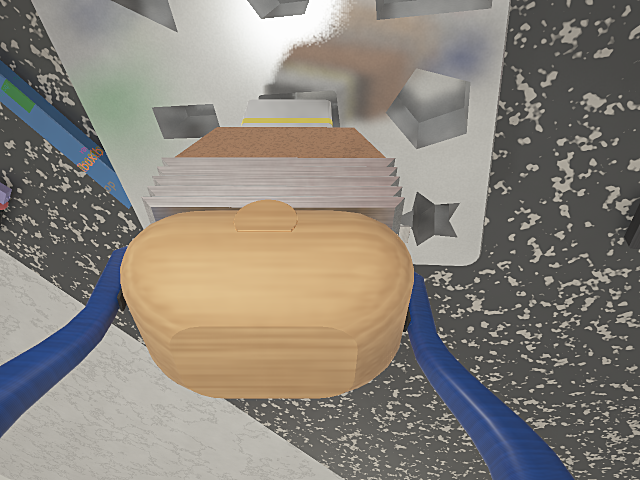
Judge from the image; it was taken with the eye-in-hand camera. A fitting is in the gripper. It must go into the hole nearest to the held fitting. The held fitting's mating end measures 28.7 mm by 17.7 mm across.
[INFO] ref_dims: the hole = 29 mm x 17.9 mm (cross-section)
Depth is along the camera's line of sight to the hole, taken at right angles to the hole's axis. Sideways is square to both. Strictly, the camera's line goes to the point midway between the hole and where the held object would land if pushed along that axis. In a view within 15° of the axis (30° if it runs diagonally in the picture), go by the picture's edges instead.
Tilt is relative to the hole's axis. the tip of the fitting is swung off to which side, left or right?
left

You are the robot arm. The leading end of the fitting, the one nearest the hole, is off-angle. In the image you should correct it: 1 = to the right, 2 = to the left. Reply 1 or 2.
1

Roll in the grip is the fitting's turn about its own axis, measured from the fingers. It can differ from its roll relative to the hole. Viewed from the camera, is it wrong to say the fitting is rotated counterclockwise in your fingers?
No

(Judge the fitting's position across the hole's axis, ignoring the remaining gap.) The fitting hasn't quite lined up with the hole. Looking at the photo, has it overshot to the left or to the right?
It has overshot to the left.

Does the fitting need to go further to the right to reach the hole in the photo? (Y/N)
Y

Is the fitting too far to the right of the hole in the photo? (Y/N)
N

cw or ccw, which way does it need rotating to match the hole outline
ccw

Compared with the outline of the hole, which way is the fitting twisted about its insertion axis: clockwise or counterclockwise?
It's twisted clockwise.
